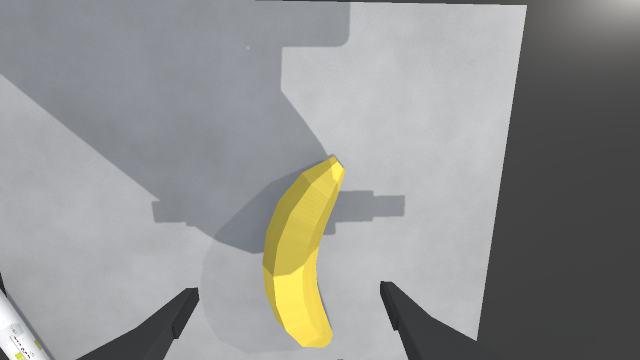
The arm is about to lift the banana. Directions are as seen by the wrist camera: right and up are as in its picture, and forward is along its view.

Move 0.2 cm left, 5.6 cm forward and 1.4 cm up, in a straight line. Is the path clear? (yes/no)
yes

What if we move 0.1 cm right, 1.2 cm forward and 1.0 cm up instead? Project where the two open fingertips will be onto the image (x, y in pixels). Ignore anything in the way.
[209, 263] and [376, 258]

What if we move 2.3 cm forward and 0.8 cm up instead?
[216, 261] and [371, 256]

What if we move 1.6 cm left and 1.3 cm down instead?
[164, 322] and [345, 315]

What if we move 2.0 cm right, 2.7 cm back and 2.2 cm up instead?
[225, 260] and [446, 253]

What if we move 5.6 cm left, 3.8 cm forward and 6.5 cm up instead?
[126, 154] and [271, 151]

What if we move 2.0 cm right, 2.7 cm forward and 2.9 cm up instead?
[255, 221] and [406, 217]

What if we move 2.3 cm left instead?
[146, 293] and [328, 287]
